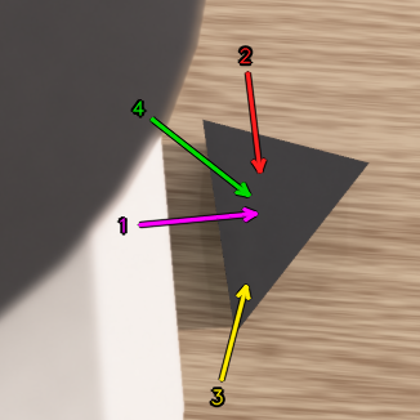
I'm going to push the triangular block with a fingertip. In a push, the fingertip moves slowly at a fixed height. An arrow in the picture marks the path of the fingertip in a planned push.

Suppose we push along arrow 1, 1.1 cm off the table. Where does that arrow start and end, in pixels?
From (140, 224) to (255, 213)

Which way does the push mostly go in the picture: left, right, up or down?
right

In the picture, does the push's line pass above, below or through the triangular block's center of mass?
Through it

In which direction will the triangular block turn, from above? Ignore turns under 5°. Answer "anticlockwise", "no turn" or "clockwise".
no turn
